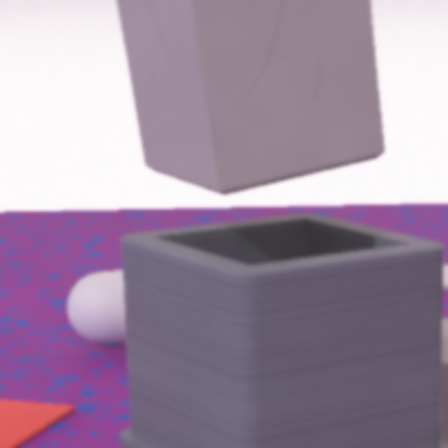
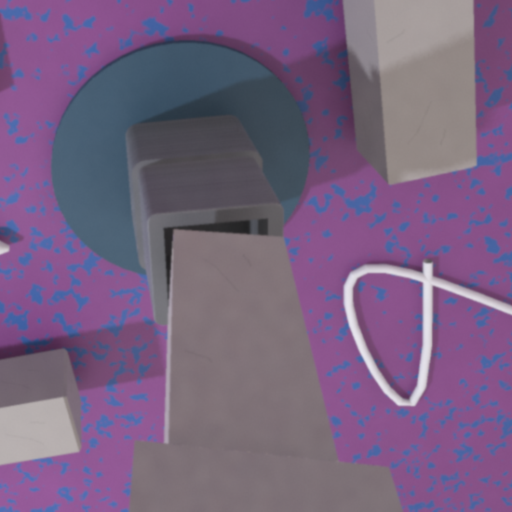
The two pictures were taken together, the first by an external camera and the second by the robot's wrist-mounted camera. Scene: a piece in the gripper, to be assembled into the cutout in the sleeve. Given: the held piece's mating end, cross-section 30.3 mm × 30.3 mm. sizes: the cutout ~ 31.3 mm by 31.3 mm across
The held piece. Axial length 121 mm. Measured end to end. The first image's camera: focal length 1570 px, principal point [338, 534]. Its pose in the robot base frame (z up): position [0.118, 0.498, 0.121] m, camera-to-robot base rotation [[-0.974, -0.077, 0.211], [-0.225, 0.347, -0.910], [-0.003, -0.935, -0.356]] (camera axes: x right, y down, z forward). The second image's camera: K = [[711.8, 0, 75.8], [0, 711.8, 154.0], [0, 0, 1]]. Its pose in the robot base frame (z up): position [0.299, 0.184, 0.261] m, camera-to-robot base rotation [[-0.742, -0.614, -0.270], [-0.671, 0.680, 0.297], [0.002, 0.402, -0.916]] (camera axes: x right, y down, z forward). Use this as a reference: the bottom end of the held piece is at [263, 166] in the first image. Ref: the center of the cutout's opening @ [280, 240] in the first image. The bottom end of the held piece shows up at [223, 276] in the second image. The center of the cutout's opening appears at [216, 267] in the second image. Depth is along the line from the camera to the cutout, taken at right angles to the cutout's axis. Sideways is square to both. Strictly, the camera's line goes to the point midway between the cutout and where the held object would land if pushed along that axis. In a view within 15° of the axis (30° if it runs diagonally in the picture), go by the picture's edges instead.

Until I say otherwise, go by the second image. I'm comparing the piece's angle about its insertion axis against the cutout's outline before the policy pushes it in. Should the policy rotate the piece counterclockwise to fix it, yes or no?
Yes.

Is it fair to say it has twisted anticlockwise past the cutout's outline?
No

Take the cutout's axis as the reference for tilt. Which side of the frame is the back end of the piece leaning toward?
Left
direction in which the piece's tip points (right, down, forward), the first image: [0.12, 0.90, 0.43]
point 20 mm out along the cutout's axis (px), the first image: [278, 117]
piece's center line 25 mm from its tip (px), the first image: [242, 10]
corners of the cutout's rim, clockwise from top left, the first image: [152, 236], [305, 218], [411, 244], [250, 265]
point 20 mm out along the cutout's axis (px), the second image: [229, 306]
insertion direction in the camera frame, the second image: [0.00, -0.40, 0.92]

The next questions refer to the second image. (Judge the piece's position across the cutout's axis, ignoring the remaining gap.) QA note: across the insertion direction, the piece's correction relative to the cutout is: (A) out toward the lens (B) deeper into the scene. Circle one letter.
B
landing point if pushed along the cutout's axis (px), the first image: [264, 236]
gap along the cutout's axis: 11.6 mm
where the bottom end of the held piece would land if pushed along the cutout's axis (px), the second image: [216, 254]
